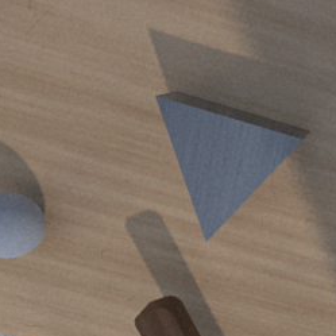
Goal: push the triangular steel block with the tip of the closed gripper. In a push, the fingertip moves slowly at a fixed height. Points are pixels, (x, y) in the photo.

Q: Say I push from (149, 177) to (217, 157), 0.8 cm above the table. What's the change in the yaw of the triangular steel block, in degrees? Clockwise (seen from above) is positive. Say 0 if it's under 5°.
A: 0
